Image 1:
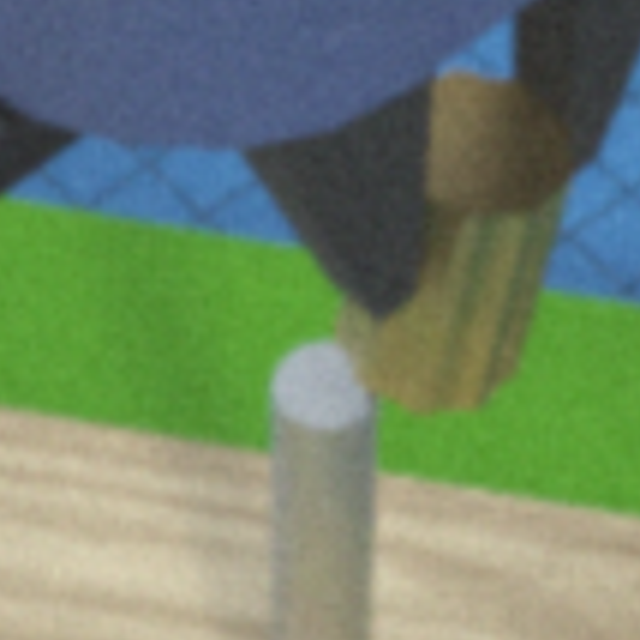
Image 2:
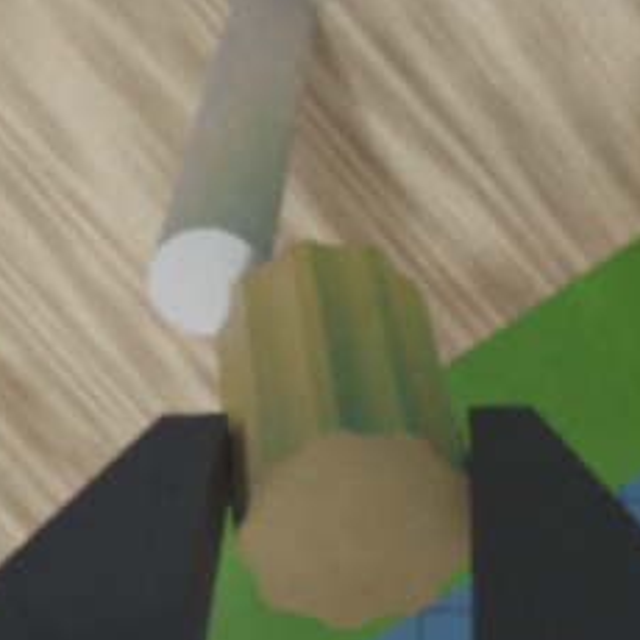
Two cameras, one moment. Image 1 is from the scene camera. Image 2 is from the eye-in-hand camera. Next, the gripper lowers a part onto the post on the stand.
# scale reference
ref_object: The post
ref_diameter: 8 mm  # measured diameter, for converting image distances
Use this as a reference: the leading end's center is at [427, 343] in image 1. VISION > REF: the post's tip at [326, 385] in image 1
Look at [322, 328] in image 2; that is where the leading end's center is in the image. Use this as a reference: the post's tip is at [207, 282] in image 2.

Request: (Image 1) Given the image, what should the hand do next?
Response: Tilt the part's tail end 8° left and 3° closer to the camera, pivoting on its leading end. Shift the part 7.5 mm left and 3.2 mm closer to the camera. Then guide it straight on.
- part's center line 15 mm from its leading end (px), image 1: [462, 214]
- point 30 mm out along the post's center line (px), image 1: [330, 134]
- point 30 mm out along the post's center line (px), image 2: [147, 528]
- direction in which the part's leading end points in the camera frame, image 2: [-0.17, -0.51, 0.84]
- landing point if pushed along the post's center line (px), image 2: [323, 319]
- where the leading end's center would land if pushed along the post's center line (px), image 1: [426, 353]

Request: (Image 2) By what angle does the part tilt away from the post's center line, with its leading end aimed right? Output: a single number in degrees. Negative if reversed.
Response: -9

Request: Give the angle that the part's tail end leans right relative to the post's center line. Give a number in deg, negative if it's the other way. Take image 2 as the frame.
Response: +9
